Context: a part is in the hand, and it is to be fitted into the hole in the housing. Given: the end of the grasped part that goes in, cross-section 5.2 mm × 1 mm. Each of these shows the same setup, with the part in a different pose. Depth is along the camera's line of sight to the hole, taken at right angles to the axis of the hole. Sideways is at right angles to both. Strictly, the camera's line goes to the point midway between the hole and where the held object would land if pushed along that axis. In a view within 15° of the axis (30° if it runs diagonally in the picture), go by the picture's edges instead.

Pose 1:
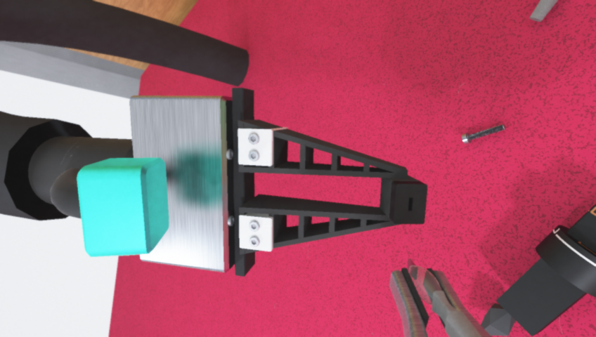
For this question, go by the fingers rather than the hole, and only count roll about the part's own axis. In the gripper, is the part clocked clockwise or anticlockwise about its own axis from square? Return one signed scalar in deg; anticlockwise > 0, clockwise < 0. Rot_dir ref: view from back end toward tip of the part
0

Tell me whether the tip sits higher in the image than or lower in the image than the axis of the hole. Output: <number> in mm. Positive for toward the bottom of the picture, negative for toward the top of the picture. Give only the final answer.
24.6

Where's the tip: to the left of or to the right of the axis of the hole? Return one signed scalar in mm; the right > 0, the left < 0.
-1.3

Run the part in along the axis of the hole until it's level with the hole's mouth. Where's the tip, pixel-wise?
[404, 258]

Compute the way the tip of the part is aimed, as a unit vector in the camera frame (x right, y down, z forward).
[-0.02, -0.17, 0.99]

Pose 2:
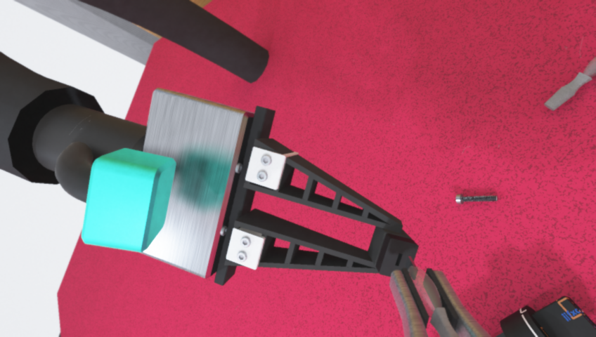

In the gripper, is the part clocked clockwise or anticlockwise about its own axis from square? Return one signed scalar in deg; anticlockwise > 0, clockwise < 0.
-4

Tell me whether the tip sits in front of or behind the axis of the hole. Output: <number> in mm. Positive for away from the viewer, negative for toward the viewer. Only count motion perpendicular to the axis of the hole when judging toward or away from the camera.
-2.0

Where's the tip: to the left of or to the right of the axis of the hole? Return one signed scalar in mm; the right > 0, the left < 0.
2.8

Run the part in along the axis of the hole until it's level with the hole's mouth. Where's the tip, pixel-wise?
[401, 252]

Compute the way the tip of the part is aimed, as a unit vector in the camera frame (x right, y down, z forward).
[-0.06, -0.43, 0.90]
